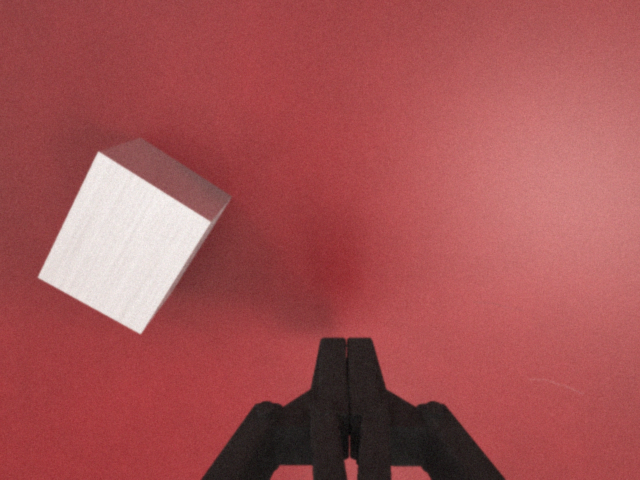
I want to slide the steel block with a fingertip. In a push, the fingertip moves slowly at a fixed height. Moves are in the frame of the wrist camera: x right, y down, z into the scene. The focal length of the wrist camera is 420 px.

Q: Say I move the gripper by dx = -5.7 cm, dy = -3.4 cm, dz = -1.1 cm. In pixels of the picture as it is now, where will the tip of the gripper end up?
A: [165, 259]

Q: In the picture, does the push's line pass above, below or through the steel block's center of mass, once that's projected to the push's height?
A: Through it

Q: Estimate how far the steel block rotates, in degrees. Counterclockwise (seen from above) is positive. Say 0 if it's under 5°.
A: 0

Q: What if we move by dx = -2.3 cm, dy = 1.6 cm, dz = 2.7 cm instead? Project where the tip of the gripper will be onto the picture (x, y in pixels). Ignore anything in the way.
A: [286, 378]

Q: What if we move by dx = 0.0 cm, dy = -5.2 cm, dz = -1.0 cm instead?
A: [348, 202]

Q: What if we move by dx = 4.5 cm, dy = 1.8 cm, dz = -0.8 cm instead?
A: [488, 420]
